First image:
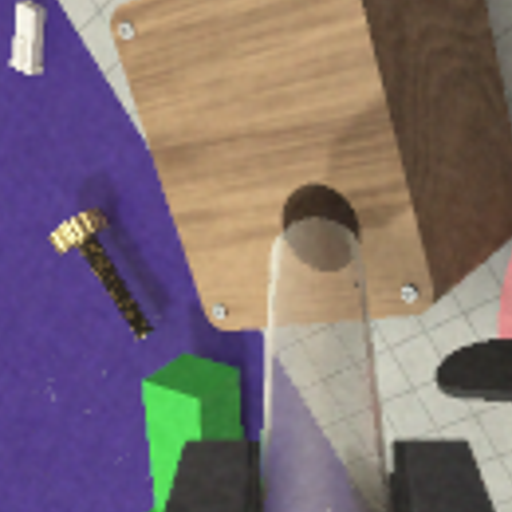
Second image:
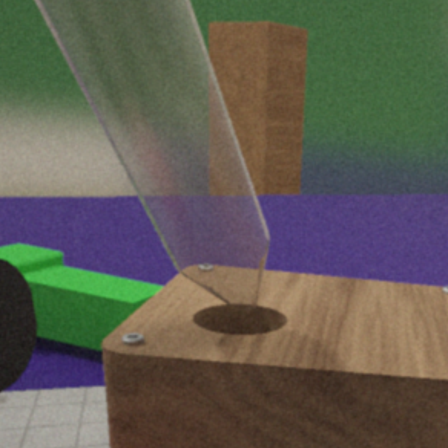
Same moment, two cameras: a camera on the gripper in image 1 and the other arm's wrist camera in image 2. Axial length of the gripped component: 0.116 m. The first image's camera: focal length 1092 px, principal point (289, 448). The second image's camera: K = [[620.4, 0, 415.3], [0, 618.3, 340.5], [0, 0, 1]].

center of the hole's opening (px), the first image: (320, 228)
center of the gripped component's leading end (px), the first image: (314, 227)
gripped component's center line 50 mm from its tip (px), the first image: (319, 340)
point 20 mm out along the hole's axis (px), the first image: (270, 260)
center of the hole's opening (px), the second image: (240, 318)
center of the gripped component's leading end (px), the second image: (246, 304)
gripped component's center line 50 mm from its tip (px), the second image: (155, 92)
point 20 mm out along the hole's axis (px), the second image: (242, 229)
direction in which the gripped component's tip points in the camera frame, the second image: [0.07, 0.62, 0.78]
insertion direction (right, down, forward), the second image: [-0.11, 0.93, 0.36]
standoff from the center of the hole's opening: 0.0038 m
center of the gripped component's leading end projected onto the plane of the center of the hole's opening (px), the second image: (245, 320)
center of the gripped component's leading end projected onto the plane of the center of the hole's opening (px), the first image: (323, 222)

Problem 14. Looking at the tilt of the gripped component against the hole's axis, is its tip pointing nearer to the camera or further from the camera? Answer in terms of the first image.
further

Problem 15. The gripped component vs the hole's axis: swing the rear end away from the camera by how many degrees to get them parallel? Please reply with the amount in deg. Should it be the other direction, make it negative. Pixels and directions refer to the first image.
25.8

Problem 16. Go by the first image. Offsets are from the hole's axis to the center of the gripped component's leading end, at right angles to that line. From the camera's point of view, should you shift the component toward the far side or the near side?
The far side

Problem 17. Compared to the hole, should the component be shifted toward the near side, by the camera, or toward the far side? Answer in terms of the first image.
Toward the far side, 1.6 mm.

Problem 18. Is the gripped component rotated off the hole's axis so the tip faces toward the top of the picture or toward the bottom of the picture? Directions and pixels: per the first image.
up

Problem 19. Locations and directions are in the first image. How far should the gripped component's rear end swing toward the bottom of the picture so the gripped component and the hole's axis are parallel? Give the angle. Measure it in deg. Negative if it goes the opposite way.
-20.4
